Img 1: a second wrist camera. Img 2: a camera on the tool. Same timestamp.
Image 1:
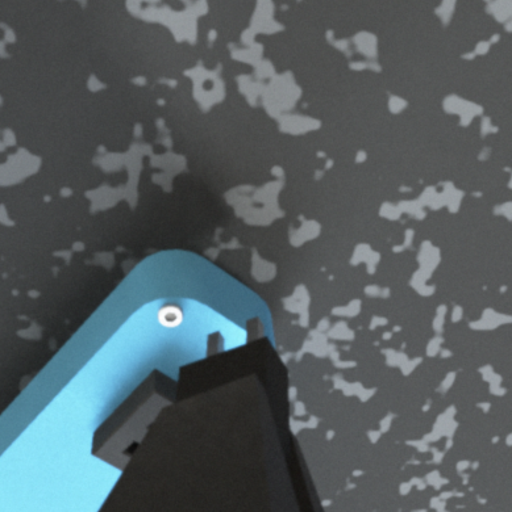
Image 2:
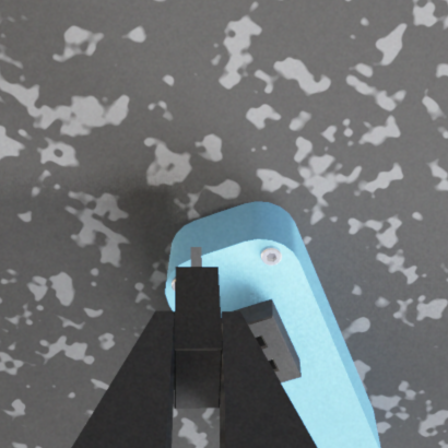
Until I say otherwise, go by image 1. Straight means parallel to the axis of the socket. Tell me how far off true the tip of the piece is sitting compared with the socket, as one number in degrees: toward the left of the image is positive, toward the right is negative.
-4°
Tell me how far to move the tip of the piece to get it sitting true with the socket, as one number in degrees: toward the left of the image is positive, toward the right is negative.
4°
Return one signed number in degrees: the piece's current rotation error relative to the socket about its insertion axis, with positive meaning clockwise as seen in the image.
24
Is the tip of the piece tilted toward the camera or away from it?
toward
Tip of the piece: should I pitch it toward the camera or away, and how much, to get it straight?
Away, 6°
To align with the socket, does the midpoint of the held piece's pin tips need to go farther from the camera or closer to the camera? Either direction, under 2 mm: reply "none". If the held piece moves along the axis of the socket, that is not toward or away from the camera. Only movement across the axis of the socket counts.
farther
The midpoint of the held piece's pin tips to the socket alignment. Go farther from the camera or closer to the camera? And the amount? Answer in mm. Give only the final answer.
27.4 mm farther
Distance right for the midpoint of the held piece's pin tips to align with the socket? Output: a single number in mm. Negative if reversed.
-17.0
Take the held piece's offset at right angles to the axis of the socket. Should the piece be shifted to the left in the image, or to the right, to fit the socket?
It should be shifted to the left.
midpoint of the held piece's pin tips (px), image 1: (235, 329)
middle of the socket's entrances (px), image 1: (148, 438)
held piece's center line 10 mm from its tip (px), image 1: (234, 366)
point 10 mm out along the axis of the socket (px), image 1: (146, 473)
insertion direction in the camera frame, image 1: [-0.09, -0.51, 0.86]
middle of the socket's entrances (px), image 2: (263, 355)
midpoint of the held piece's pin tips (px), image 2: (195, 264)
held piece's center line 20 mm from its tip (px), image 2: (196, 328)
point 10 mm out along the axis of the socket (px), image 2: (264, 383)
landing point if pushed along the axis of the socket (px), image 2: (196, 259)
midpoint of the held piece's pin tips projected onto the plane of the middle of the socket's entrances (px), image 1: (234, 323)
